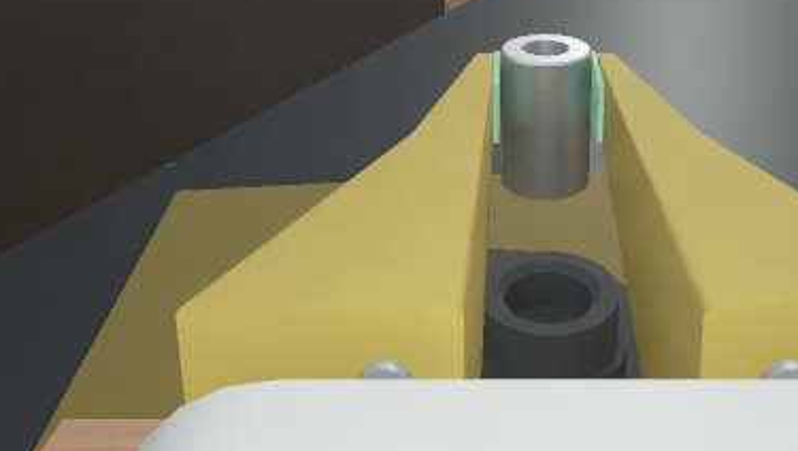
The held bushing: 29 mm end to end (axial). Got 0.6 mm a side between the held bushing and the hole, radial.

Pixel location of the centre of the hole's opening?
(548, 289)
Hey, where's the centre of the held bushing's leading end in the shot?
(544, 178)
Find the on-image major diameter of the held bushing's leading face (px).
88 px
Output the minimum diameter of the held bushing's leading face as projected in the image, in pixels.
42 px
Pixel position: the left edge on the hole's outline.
(504, 288)
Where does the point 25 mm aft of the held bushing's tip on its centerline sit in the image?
(545, 67)
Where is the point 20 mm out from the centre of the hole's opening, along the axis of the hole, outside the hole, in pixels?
(549, 210)
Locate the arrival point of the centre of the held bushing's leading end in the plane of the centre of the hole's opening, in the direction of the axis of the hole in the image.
(543, 305)
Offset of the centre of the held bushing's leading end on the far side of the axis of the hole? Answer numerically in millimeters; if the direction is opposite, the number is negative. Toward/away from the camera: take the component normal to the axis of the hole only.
-5.8
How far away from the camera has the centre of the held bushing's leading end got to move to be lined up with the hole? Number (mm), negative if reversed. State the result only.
5.8
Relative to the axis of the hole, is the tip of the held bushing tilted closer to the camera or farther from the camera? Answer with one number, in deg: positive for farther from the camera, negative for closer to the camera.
0.0
